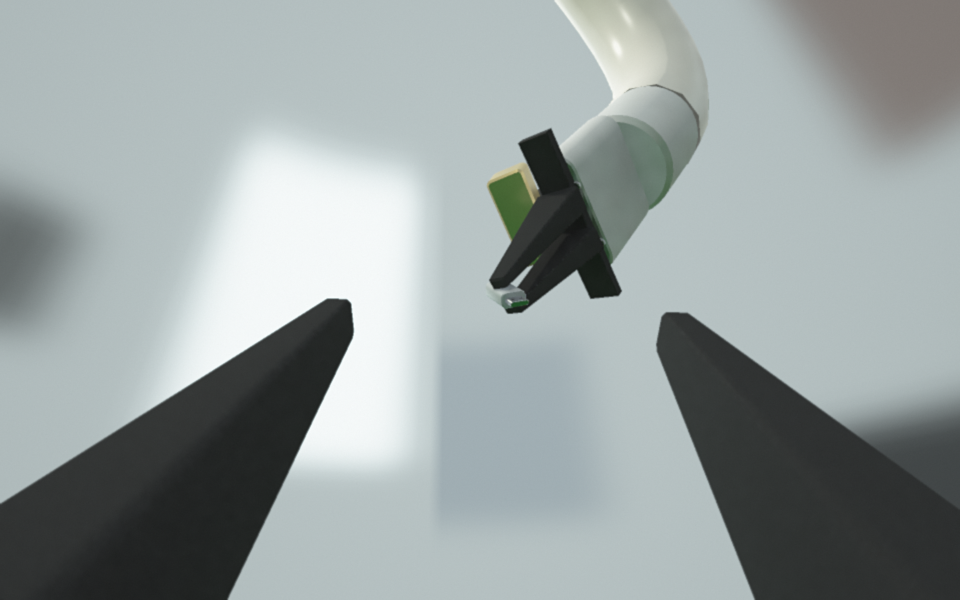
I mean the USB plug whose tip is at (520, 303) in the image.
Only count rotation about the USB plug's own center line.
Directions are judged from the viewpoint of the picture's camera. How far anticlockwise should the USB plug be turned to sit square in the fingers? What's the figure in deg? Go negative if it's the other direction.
24
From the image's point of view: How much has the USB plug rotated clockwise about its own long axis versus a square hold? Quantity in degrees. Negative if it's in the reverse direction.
24
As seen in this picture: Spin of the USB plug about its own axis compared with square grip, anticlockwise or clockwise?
Clockwise
